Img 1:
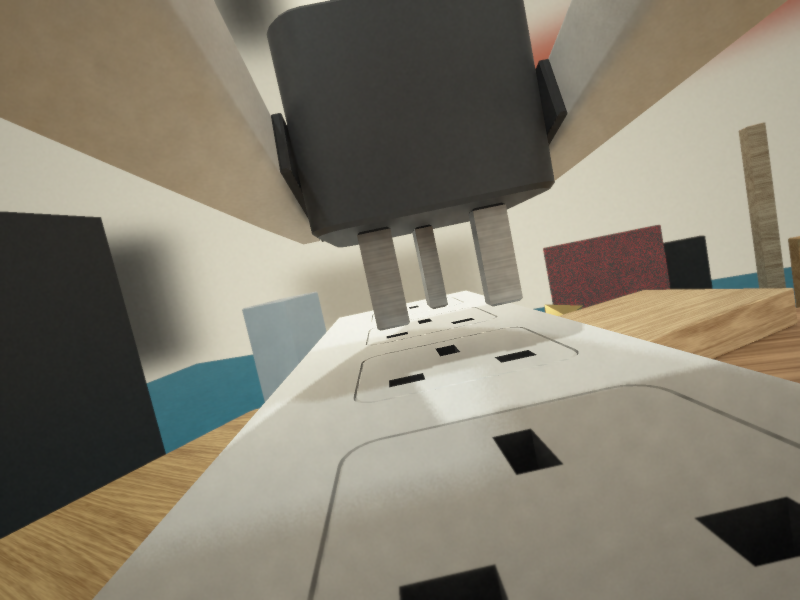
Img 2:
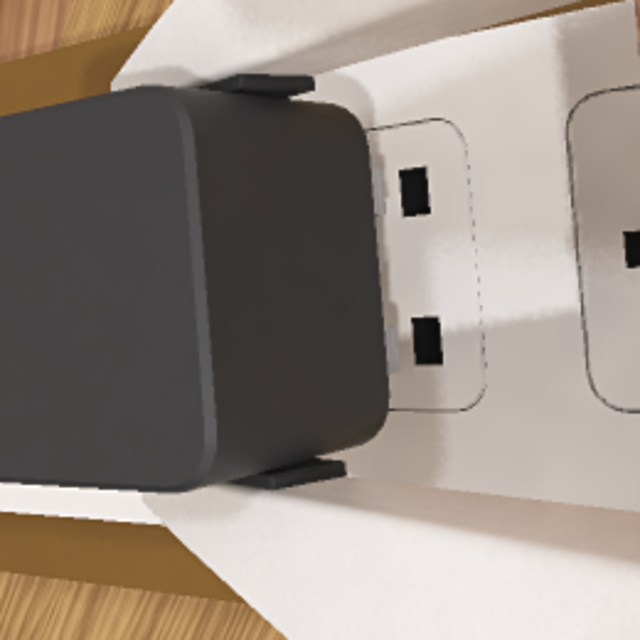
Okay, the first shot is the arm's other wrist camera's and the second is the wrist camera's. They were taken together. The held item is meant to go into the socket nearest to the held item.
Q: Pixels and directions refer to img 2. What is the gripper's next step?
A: It's lined up and straight, so guide it straight in.
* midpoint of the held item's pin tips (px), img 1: [442, 309]
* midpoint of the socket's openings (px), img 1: [452, 357]
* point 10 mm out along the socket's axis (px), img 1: [443, 313]
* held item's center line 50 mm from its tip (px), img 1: [394, 75]
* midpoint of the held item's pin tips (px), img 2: [326, 275]
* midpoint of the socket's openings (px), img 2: [366, 270]
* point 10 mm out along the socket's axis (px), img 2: [329, 273]
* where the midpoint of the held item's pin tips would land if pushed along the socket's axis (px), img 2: [367, 271]
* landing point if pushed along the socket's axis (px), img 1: [451, 357]
